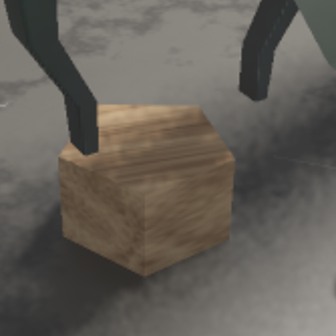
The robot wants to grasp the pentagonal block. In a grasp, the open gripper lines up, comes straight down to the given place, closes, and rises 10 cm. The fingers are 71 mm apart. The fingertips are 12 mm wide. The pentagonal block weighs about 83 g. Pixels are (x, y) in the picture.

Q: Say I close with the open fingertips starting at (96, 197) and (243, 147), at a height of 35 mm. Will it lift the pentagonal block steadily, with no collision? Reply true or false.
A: true
